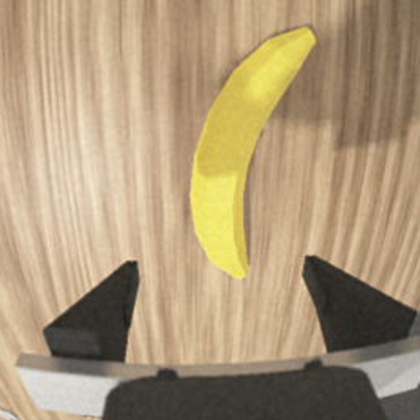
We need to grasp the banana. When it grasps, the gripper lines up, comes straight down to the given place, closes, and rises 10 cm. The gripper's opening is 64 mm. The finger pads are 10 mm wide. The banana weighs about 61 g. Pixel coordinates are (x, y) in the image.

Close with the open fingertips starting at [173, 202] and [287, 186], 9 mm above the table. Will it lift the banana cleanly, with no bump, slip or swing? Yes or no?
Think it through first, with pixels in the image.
Way in: clear.
The fingers overlap it by 16 mm from their tips.
Width at the pads: 28 mm
Once gripped, the pads press on it about 5° from head-on.
Weight: about 61 g
Center of mass: [235, 161], 22 mm horizontally from the middle of where it's gripped
The pads can hold that.
Answer: Yes
